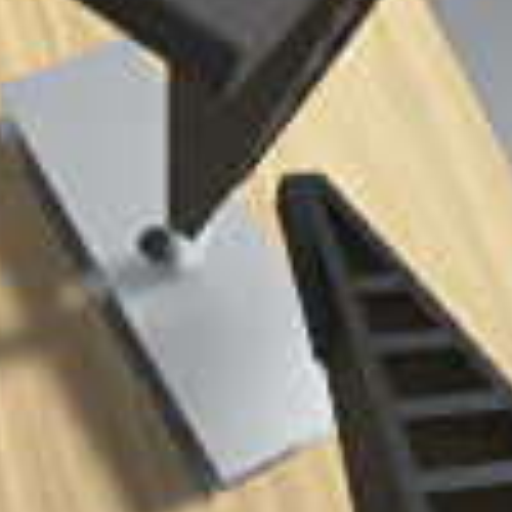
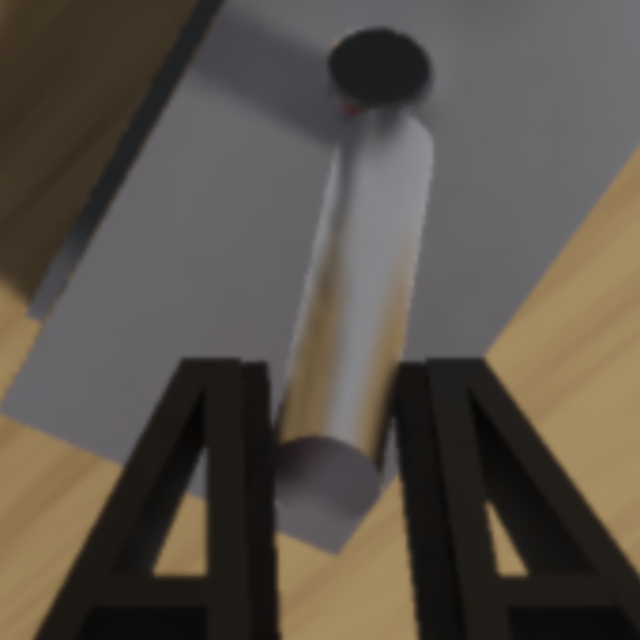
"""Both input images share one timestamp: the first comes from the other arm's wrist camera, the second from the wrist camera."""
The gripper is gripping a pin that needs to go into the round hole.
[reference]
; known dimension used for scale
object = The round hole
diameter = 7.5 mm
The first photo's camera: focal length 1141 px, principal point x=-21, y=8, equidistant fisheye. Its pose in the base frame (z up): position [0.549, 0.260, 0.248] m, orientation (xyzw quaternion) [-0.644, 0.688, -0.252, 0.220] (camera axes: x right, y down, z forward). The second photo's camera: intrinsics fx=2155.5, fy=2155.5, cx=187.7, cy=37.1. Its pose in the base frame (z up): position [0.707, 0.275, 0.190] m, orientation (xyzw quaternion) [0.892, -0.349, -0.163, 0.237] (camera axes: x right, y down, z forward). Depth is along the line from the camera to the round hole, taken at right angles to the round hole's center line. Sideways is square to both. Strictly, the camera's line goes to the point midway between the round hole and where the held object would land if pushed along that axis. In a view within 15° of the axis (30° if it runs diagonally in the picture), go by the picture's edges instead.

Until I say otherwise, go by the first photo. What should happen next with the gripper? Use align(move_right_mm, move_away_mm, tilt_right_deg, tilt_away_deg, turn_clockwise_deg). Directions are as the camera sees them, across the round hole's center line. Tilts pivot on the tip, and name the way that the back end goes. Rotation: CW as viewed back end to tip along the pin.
align(-5.2, 0.7, 1, 3, 0)
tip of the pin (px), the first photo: x=185, y=251
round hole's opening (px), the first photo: x=158, y=243
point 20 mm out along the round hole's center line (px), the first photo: x=176, y=190
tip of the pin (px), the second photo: x=385, y=148
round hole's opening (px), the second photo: x=377, y=74
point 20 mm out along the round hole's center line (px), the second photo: x=361, y=242
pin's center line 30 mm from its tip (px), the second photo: x=332, y=426
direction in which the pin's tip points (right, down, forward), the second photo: [0.19, -0.53, 0.82]
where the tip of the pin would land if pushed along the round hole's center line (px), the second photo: x=386, y=132
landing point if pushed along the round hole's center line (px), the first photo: x=183, y=255
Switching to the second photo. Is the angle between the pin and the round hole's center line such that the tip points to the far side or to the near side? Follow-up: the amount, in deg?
near side, 0.2°
